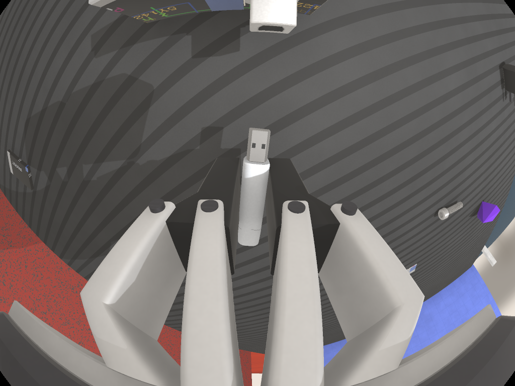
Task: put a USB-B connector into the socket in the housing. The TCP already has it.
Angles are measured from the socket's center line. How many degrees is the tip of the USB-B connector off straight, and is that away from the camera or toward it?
9°, away from the camera
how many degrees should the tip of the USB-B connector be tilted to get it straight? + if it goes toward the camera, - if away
+9°
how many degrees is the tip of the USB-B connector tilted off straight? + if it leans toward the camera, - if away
-9°
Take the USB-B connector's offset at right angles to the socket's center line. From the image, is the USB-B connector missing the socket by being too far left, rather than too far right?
Yes
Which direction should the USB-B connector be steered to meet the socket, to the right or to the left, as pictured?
It should be steered to the right.
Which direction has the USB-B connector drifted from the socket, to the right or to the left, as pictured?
It has drifted to the left.
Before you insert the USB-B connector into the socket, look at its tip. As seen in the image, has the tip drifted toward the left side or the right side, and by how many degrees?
The right side, 4 degrees
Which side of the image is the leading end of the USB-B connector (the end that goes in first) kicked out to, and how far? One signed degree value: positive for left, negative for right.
-4°
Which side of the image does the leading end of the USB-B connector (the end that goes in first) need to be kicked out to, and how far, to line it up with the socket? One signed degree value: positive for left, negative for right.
4°
